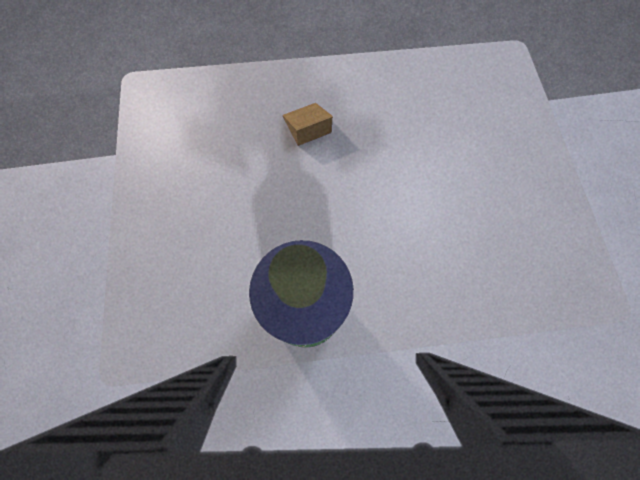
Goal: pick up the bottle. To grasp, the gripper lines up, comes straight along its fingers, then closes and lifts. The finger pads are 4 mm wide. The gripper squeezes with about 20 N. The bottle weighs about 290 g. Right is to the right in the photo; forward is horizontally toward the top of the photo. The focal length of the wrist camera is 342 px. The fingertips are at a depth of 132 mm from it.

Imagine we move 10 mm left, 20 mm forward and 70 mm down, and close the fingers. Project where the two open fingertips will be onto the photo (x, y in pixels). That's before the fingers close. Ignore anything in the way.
[247, 322] and [362, 320]

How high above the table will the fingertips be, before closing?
111 mm

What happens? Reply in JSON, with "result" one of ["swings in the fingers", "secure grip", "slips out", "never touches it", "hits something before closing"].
{"result": "slips out"}
